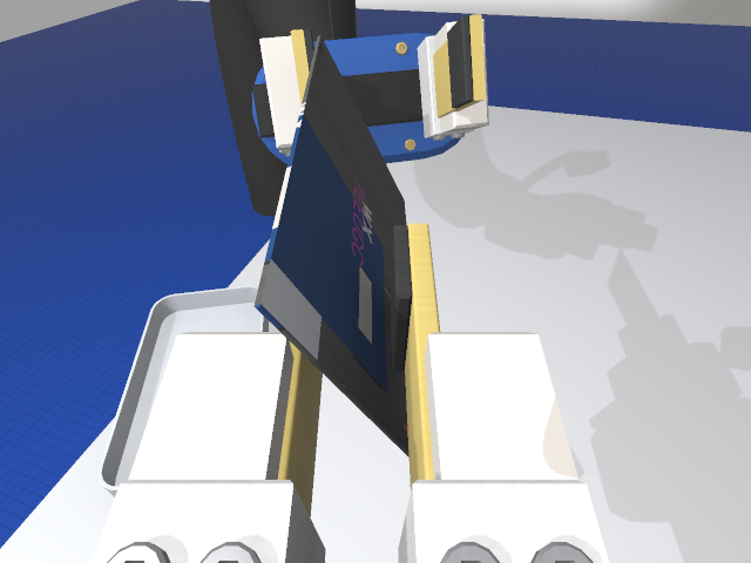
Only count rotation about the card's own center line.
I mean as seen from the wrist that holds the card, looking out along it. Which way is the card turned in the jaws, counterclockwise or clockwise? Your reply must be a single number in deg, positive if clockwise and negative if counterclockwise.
-25

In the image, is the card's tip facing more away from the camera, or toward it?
away
